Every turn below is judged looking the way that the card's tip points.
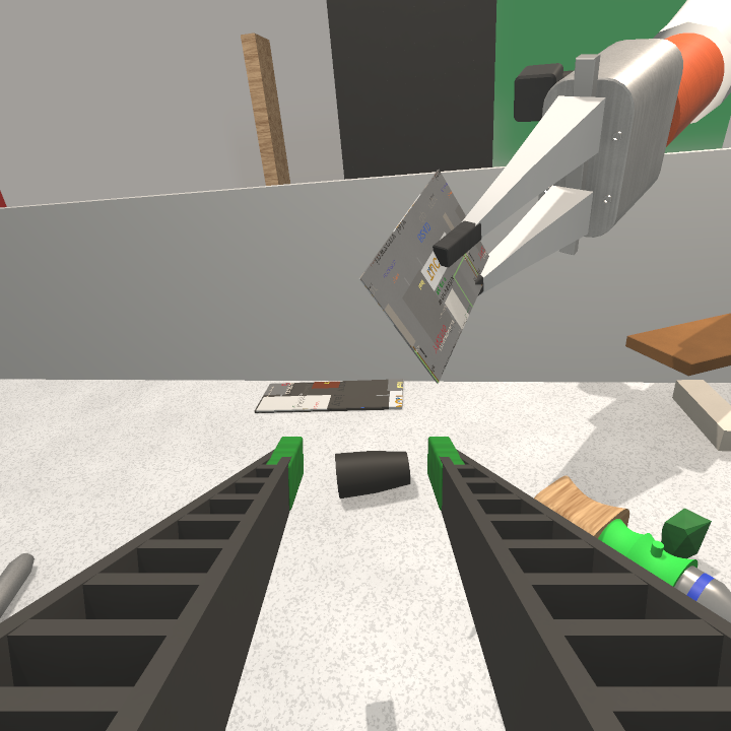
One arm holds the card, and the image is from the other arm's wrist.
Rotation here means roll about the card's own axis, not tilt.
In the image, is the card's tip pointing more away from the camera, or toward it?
toward

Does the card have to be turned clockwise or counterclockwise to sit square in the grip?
counterclockwise
